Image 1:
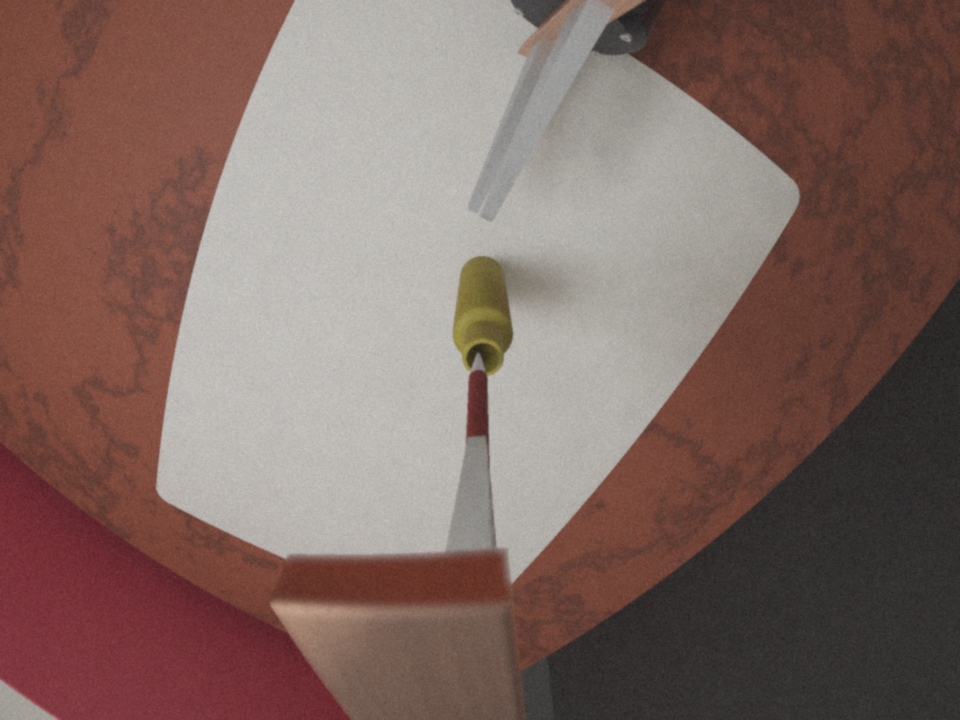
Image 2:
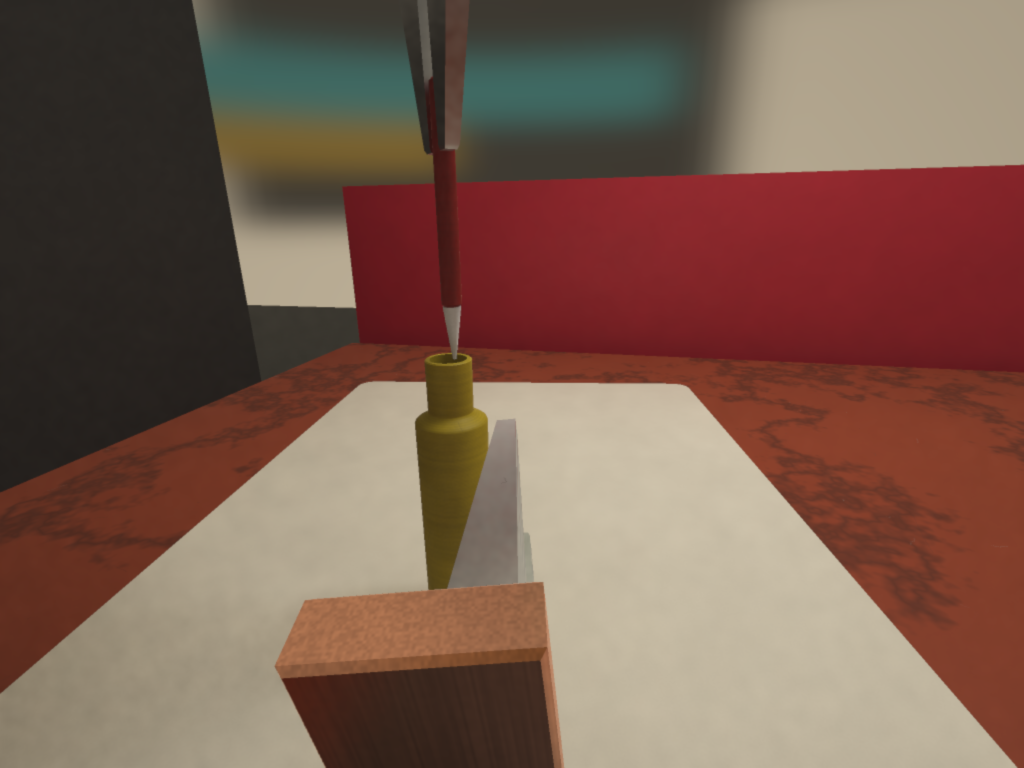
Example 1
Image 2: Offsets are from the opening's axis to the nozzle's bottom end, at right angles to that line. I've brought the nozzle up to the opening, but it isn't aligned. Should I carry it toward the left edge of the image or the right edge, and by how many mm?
The left edge, 2.4 mm
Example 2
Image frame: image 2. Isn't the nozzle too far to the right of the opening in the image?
Yes
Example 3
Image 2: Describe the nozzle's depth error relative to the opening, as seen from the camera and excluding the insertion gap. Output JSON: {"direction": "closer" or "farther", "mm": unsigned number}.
{"direction": "closer", "mm": 1.2}
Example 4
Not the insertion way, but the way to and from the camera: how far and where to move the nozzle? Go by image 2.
1.2 mm farther from the camera
